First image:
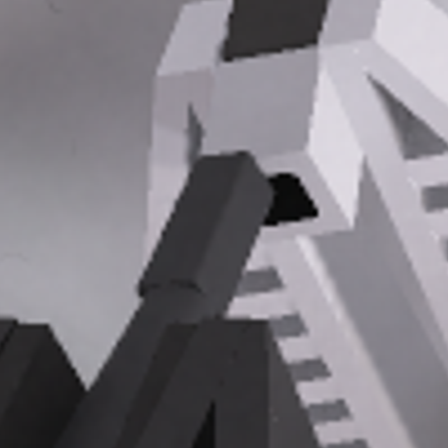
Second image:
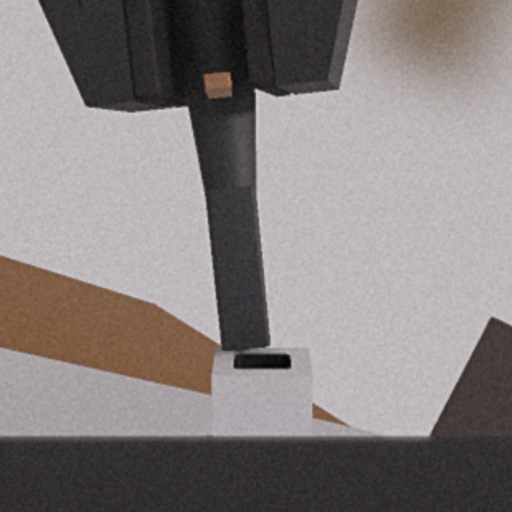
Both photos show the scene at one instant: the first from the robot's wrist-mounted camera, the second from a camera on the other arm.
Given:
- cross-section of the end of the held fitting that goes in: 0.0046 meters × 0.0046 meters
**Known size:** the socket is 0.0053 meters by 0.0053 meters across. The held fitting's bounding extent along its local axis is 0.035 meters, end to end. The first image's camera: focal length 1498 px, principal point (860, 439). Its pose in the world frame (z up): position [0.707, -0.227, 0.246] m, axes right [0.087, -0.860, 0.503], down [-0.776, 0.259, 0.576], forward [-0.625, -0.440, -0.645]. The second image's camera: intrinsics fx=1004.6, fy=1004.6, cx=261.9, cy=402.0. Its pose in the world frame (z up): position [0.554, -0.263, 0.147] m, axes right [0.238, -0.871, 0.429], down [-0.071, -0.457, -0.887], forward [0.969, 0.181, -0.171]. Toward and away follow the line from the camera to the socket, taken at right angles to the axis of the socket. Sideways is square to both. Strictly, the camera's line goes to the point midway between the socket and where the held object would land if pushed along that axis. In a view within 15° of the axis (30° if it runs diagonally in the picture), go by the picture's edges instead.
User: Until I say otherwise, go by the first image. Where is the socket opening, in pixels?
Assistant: (276, 199)

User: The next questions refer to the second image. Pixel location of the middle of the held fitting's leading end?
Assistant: (246, 345)

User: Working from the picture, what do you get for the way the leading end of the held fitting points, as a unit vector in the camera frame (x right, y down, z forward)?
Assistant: [0.10, 0.97, 0.23]

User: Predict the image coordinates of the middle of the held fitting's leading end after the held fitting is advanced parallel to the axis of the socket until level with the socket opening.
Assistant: (246, 350)

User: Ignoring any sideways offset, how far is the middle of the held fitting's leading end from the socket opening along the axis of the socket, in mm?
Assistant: 1 mm

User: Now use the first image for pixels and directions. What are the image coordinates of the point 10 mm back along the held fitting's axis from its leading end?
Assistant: (199, 262)

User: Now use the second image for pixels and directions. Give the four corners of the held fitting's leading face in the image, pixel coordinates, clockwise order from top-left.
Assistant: (222, 343), (269, 338), (271, 347), (221, 351)

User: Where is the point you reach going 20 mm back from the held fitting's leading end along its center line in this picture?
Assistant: (224, 128)

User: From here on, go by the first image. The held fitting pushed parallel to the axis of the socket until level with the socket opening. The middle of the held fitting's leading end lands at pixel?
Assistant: (237, 170)

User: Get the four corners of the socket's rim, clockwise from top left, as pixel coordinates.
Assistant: (229, 182), (294, 170), (322, 217), (259, 228)

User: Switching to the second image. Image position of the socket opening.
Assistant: (262, 361)

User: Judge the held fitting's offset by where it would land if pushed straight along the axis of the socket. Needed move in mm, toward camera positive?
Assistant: 4 mm

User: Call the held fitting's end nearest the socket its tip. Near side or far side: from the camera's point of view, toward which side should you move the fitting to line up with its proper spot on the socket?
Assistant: Near side

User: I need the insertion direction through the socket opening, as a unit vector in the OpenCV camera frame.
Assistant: [0.00, 0.95, 0.32]

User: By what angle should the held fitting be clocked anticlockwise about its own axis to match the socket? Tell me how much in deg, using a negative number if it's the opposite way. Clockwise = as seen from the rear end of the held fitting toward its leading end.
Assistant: -1

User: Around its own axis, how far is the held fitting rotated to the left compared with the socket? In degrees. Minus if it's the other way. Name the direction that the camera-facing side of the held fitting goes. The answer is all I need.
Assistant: -1

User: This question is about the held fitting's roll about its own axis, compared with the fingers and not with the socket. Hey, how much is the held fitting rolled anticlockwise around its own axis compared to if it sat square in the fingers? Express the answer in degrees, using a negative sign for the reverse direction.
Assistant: 9

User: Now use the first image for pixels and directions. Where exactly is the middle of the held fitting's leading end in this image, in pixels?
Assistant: (236, 175)

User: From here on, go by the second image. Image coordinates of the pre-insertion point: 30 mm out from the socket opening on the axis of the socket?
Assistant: (262, 11)

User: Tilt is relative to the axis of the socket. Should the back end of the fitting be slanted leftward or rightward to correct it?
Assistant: It should be slanted rightward.

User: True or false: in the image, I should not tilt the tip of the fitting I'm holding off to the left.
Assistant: False

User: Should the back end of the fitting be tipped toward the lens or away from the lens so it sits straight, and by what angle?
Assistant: Toward the lens, 5°

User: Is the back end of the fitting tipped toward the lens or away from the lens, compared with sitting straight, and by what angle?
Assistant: Away from the lens, 5°
